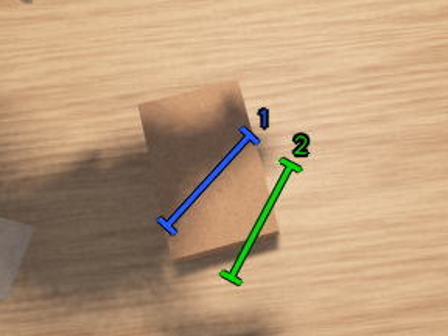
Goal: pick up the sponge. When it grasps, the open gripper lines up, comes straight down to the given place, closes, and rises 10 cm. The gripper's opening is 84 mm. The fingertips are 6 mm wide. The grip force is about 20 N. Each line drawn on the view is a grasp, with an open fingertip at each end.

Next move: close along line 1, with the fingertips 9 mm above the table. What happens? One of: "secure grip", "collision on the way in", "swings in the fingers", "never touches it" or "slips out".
collision on the way in
